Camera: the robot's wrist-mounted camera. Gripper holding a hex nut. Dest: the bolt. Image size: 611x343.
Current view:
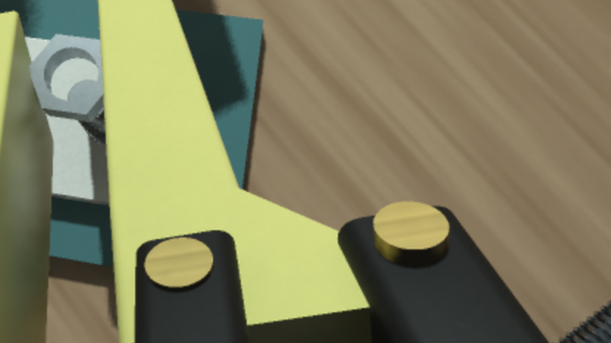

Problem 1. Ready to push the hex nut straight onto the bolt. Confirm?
Yes. It's lined up and straight, so push it straight on.
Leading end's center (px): (76, 83)
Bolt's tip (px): (87, 99)
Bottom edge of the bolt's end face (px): (87, 119)
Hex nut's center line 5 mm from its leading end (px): (70, 73)
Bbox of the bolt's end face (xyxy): [67, 79, 107, 119]
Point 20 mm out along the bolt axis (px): (64, 62)
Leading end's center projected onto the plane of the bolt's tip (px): (87, 100)
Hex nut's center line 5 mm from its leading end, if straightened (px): (70, 74)
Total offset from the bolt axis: 0.3 mm
